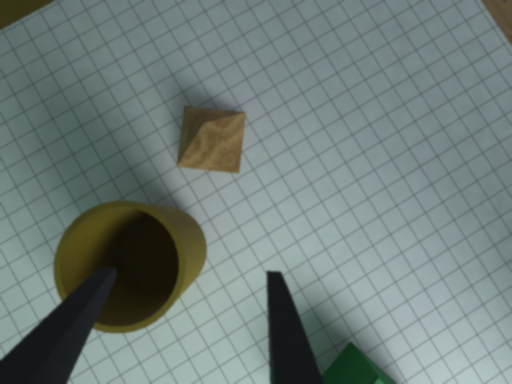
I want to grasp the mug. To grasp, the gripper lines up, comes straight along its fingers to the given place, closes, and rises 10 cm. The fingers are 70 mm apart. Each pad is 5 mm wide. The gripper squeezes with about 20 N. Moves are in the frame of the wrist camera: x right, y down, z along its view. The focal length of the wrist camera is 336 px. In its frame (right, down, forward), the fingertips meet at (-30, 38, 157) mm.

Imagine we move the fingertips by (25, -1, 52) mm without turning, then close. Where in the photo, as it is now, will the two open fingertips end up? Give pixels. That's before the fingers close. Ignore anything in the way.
(192, 249) and (304, 252)

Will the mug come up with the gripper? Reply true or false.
false
